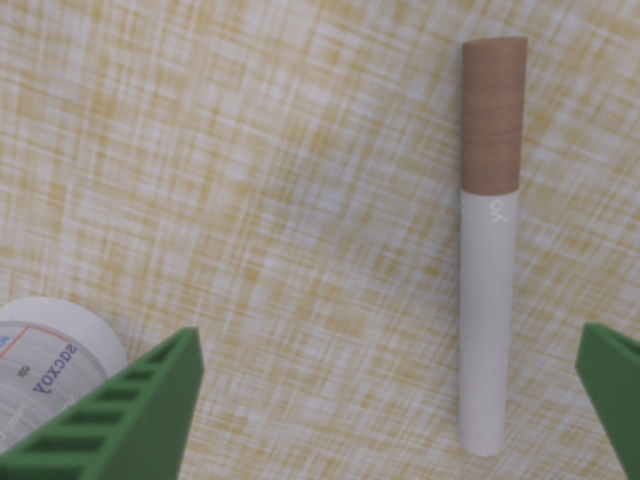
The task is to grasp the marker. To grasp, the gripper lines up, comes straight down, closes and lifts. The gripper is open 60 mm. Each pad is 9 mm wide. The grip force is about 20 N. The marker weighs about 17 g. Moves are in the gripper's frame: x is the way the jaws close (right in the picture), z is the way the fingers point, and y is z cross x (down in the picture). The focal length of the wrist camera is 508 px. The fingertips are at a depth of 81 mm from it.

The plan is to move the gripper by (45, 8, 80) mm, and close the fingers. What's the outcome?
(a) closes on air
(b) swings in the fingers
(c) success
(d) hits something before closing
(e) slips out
c
